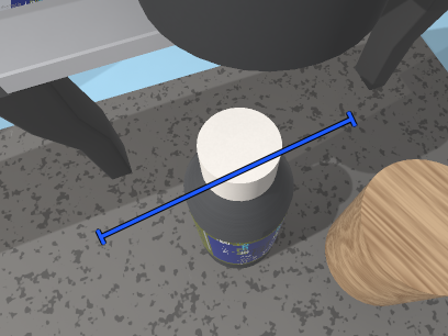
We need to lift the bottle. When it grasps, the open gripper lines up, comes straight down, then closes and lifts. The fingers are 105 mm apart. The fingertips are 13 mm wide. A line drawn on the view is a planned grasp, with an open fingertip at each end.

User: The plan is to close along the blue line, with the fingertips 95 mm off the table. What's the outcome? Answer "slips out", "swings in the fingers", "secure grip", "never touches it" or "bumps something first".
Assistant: secure grip
